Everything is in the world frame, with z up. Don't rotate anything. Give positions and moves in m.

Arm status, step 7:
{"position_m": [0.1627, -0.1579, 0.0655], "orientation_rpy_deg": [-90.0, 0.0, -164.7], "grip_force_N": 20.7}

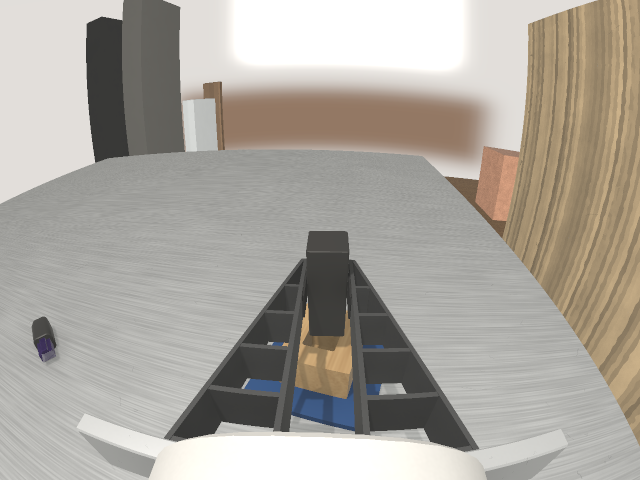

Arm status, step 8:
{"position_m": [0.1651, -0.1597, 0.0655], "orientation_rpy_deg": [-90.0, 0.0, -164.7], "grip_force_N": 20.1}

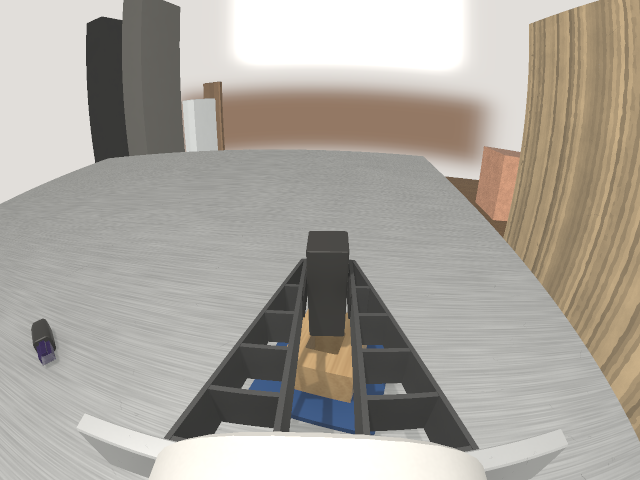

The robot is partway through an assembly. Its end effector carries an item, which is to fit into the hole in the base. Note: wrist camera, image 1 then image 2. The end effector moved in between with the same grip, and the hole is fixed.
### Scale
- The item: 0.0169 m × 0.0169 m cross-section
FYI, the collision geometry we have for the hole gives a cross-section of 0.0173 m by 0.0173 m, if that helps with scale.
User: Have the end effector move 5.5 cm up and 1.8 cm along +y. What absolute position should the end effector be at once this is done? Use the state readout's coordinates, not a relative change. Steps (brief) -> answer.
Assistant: Now at [0.1651, -0.1597, 0.0655]
Move by [0.0000, 0.0180, 0.0550]
x: 0.1651 + 0.0000 = 0.1651
y: -0.1597 + 0.0180 = -0.1417
z: 0.0655 + 0.0550 = 0.1205
So: [0.1651, -0.1417, 0.1205]
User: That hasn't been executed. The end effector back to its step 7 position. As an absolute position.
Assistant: [0.1627, -0.1579, 0.0655]
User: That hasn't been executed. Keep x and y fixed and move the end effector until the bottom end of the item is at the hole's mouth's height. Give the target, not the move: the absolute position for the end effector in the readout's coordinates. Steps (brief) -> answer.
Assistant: Now at [0.1651, -0.1597, 0.0655]
Move by [0.0000, 0.0000, -0.0106]
x: 0.1651 + 0.0000 = 0.1651
y: -0.1597 + 0.0000 = -0.1597
z: 0.0655 - 0.0106 = 0.0549
So: [0.1651, -0.1597, 0.0549]
